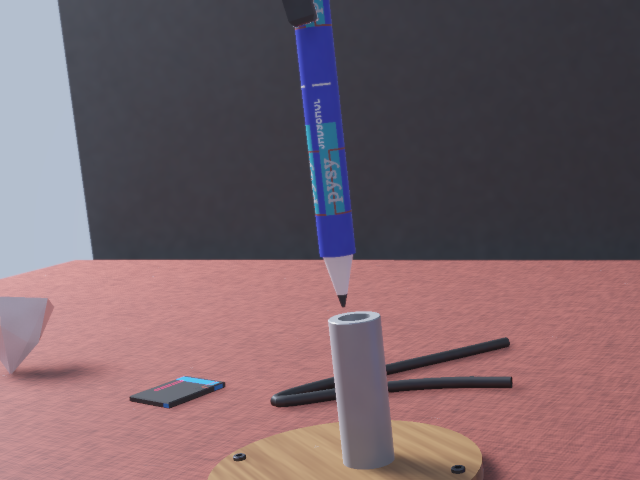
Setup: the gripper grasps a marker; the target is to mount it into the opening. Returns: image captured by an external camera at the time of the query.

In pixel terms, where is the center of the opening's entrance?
(354, 317)
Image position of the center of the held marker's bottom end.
(343, 307)
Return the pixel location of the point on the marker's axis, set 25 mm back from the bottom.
(335, 228)
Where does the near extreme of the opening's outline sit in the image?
(354, 320)
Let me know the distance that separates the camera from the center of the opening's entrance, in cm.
41.9 cm
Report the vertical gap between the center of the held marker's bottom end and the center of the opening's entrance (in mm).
24
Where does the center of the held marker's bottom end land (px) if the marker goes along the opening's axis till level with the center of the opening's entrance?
(351, 381)
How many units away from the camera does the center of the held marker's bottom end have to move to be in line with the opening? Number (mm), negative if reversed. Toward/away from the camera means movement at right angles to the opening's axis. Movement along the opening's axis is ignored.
94
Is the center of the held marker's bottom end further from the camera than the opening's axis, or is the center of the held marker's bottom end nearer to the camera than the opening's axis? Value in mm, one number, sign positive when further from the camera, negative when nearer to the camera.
-94
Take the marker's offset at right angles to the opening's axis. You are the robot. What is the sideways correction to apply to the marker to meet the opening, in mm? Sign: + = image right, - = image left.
+3 mm
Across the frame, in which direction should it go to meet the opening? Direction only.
right
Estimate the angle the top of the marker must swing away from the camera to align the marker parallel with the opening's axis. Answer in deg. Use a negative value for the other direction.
0
